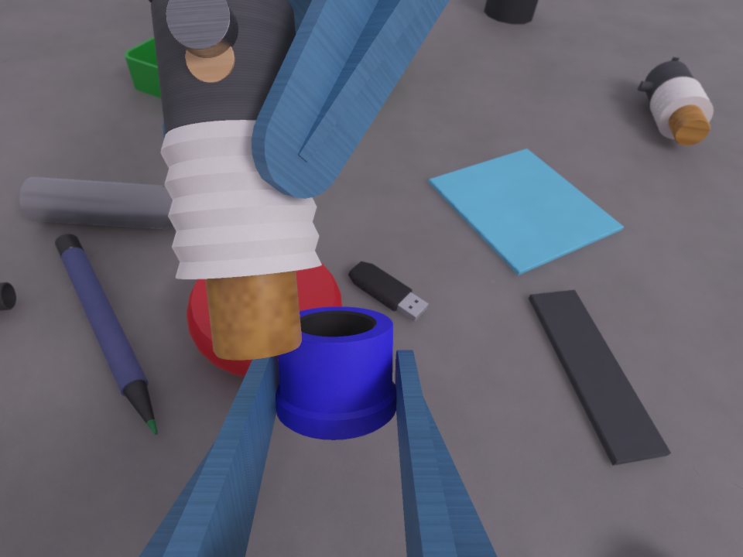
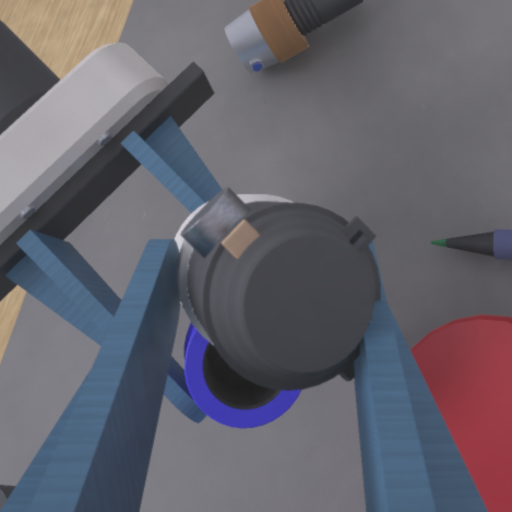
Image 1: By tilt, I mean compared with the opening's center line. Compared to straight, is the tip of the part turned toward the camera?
Yes
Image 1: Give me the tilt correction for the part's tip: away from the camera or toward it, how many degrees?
Away from the camera, 8.0°
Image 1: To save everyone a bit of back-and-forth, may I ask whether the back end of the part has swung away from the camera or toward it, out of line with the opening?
Away
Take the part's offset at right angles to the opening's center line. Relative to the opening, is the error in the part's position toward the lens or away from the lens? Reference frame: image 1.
Toward the lens
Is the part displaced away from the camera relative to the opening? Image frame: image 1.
No
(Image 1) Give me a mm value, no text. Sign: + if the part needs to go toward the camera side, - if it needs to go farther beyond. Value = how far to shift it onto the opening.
-24.2
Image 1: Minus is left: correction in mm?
22.4 mm
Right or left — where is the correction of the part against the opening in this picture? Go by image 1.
Right
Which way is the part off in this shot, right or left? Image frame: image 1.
It's off to the left.
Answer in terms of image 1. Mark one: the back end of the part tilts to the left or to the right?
left
